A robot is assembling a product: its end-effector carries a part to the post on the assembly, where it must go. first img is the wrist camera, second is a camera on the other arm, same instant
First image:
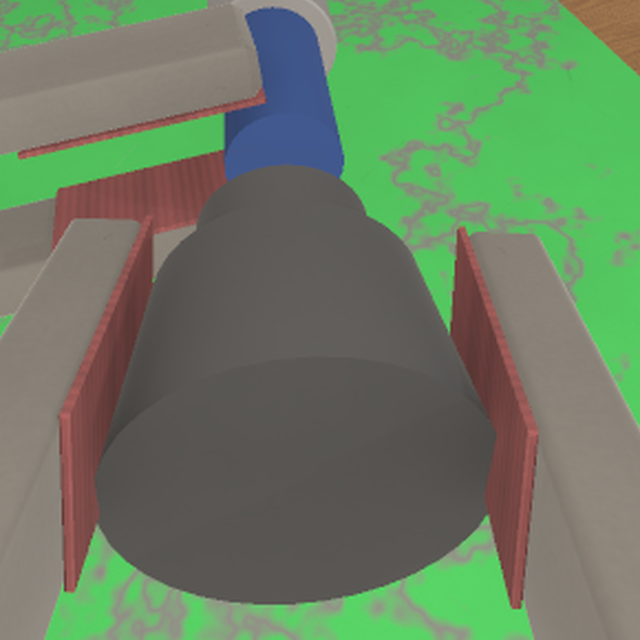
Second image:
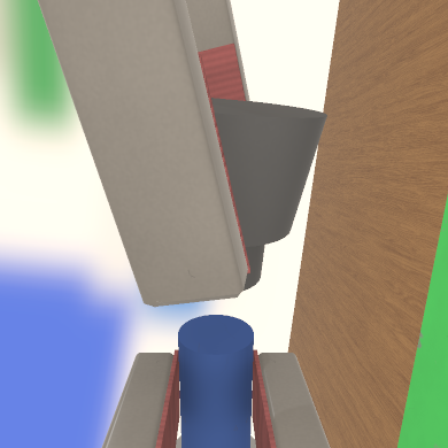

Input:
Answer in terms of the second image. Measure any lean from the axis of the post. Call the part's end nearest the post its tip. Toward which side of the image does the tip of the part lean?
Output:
Left
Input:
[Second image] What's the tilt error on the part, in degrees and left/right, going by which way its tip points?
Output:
5° left
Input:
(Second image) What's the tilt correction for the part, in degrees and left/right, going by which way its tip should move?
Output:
5° right
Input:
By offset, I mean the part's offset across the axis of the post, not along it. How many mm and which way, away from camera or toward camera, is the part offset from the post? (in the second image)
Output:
1.3 mm toward the camera.
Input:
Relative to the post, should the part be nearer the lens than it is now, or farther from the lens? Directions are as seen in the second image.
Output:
Farther
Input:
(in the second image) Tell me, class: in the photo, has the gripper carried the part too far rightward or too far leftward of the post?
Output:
It has carried it too far leftward.
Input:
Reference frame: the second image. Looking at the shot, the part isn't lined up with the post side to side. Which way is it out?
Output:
Left
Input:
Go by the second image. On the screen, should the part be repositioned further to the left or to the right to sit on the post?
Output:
It should be repositioned further to the right.
